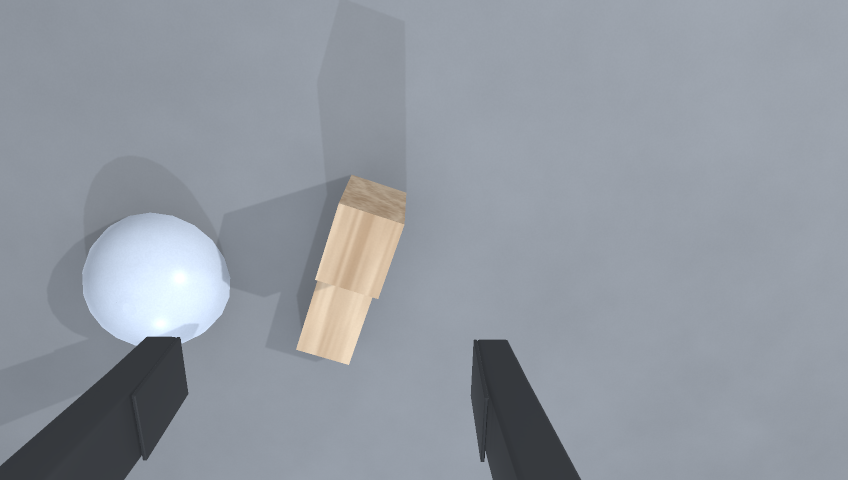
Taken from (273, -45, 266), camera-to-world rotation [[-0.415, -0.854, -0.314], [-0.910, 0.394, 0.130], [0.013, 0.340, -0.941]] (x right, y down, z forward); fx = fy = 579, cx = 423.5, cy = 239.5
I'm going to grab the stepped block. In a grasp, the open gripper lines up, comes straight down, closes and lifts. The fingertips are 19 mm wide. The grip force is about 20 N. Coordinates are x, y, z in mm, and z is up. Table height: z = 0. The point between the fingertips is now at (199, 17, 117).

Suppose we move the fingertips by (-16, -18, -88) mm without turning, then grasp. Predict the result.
It's held firmly, and lifts cleanly.

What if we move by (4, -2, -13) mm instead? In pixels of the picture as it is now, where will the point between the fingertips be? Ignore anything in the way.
(335, 331)
